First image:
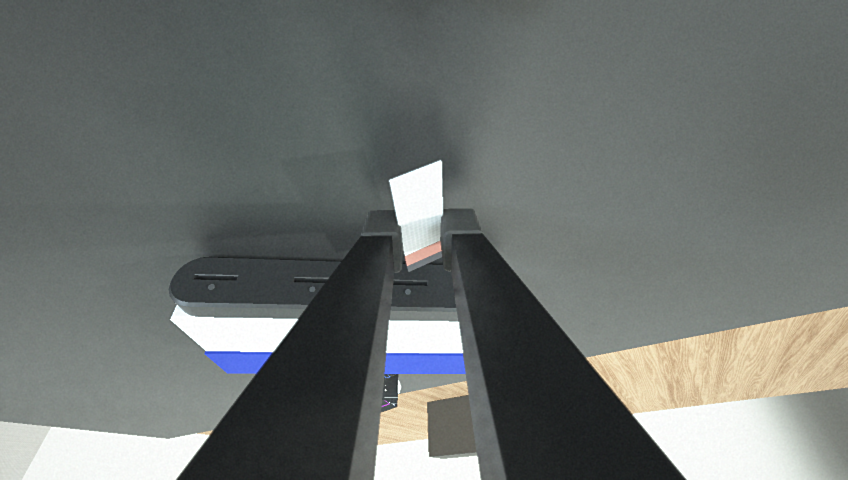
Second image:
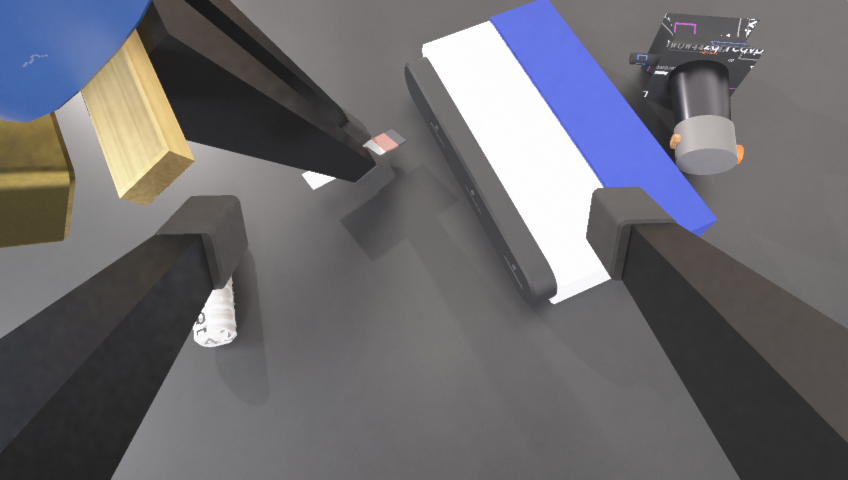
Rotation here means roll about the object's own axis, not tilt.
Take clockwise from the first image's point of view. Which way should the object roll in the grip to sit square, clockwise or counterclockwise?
clockwise

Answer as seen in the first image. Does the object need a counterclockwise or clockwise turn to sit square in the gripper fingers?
clockwise
